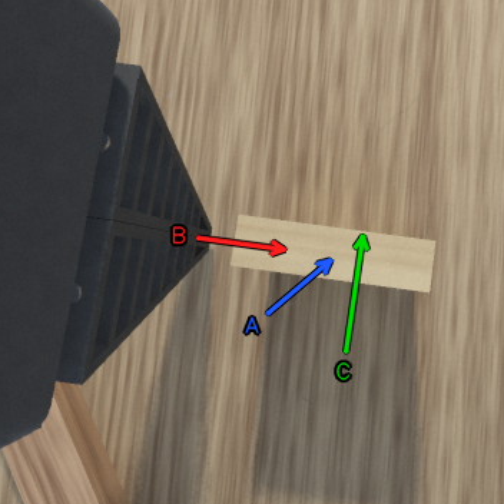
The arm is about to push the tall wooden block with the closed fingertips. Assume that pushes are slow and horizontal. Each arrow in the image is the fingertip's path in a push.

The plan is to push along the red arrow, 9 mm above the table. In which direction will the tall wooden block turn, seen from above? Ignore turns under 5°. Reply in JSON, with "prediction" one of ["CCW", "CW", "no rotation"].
{"prediction": "no rotation"}
